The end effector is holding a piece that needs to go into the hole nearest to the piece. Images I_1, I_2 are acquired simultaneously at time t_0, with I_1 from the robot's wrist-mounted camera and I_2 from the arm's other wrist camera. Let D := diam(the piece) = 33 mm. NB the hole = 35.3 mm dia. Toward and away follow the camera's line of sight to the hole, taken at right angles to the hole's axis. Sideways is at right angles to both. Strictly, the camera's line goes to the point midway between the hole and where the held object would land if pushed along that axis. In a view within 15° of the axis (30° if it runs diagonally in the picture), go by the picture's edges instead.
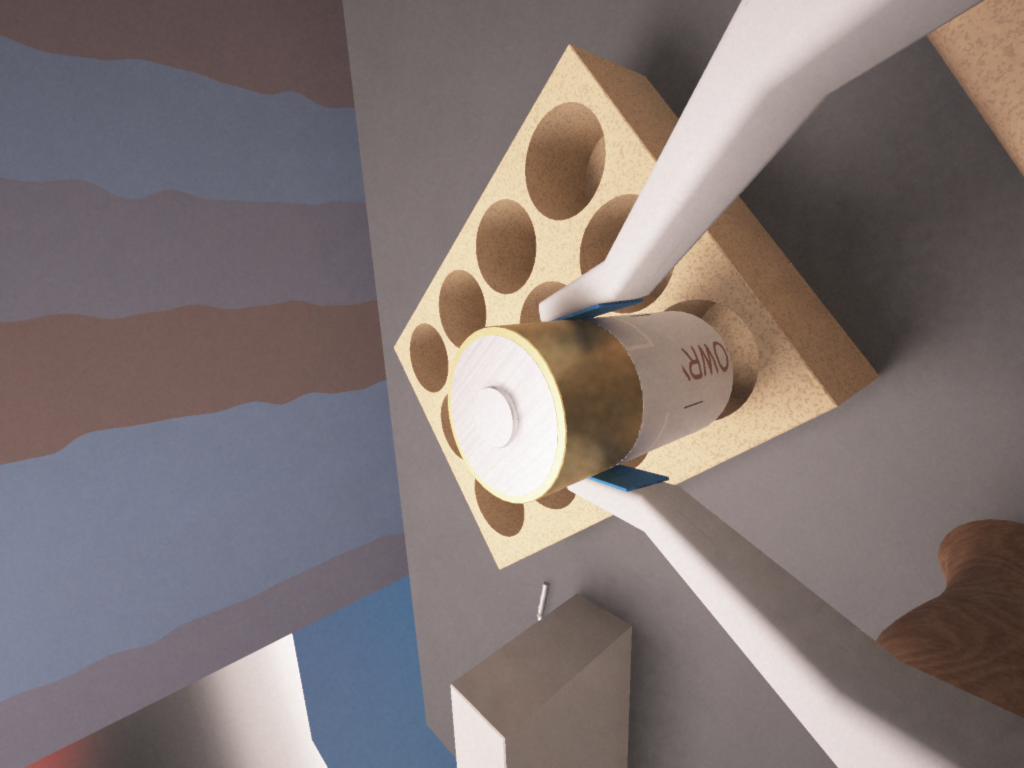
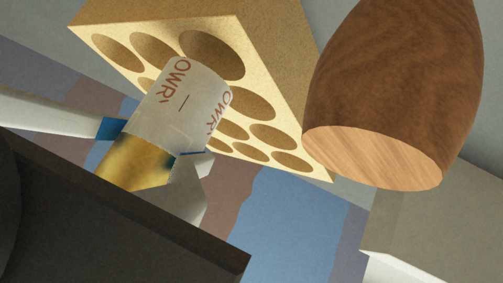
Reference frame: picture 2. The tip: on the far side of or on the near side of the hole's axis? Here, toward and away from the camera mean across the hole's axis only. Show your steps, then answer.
Picture 2: tip at (201, 80), hole at (211, 57)
Picture 1: tip at (671, 373), hole at (694, 361)
Let g be the gap along the axis, d the offset away from picture 2's camera, and s the offset to the right in picture 2
s ≈ 0.9 mm
In picture 2 it looks 11.5 mm out along the axis: 0.88 g + 0.47 d = 11.5
In picture 1 it looks 1.2 mm across the axis (down is positive): -0.55 d + 0.83 s = 1.2
Solving: g = 13.5 mm, d = -0.8 mm
So: Near side
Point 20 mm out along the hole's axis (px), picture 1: (656, 373)
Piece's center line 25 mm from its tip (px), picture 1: (615, 387)
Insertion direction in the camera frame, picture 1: [0.73, -0.19, 0.65]
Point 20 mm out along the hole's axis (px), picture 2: (192, 91)
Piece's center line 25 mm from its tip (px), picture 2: (173, 125)
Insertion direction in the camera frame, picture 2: [0.40, -0.86, 0.31]
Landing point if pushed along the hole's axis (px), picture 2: (214, 58)
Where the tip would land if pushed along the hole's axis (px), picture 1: (696, 365)

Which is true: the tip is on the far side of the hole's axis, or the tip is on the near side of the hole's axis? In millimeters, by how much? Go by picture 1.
Near side, 0.1 mm
